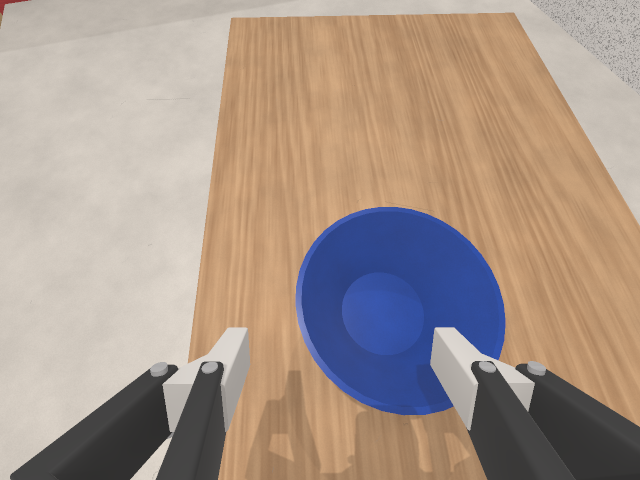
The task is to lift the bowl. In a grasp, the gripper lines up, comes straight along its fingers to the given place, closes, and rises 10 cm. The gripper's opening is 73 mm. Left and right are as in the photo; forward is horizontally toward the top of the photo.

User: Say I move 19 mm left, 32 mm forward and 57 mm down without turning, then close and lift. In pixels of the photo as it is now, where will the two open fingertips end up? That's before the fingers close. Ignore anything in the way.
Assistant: [241, 300] and [359, 300]

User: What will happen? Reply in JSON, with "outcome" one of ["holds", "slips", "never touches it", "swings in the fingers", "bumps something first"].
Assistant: {"outcome": "swings in the fingers"}
